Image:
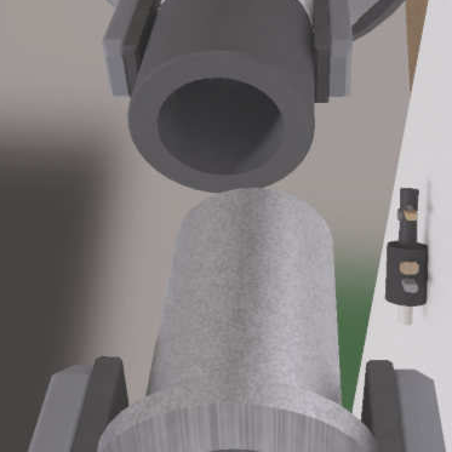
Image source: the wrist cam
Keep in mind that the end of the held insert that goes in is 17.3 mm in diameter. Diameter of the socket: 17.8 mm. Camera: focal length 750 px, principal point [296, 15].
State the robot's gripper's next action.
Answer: Tilt the held insert's tail end 3.3 deg further from the camera, pivoting on its leading end. Shift the held insert 6 mm to the left and 4 mm further from the camera. Then push it straight in.
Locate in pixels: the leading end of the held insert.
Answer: [254, 247]
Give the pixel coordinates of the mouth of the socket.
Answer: [221, 128]
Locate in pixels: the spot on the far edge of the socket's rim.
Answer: [216, 174]
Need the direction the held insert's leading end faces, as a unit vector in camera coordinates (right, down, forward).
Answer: [0.00, -0.49, 0.87]
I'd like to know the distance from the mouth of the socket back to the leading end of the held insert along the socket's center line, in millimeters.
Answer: 24
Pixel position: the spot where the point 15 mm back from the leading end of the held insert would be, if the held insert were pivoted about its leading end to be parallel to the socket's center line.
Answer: [245, 376]
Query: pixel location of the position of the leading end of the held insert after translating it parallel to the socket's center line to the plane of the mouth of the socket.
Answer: [264, 108]
